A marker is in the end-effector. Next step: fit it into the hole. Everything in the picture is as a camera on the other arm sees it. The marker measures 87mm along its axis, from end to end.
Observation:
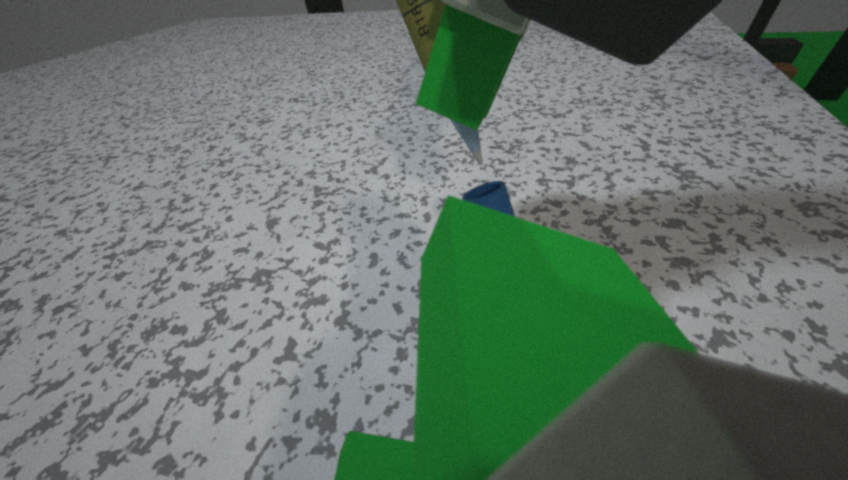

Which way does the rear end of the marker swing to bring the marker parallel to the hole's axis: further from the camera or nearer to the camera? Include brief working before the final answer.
If it were straight, the marker would be seen about 78° from end-on
It's seen about 67° from end-on
Its rear end leans 78 - 67 = 11° nearer to the camera, so its leading end points further from the camera
Answer: Further
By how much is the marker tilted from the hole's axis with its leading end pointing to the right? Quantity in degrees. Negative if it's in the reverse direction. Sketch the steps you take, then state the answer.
Leading end at [481, 164]
50 mm back along its center line: [436, 41]
If it were straight, that would be at [439, 40]
The difference has a component of 4.0 px to the left
At about 2.82 px/mm, that's 4.0 / 2.82 = 1.4 mm
Its rear end leans asin(1.4 / 50) = 2° that way, so its leading end points to the right
Answer: 2
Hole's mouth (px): [482, 190]
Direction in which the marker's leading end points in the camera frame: [0.41, 0.74, 0.54]
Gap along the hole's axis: 12.3 mm
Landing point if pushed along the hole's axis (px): [489, 189]
